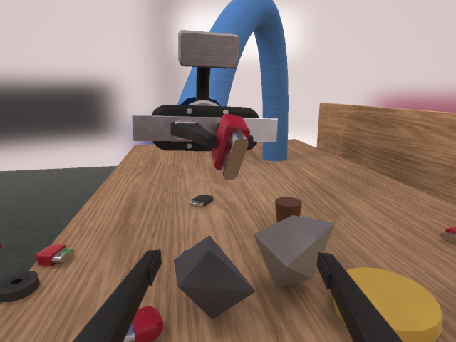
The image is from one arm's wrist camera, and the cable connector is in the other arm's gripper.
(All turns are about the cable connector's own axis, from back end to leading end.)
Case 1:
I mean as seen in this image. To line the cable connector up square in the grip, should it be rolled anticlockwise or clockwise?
anticlockwise
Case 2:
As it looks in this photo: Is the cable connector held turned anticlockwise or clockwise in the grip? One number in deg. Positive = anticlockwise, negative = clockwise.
-12
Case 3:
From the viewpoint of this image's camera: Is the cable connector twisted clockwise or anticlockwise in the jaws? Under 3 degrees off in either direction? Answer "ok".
clockwise
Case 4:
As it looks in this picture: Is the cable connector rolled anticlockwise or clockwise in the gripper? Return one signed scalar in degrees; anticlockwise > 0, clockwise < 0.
-12
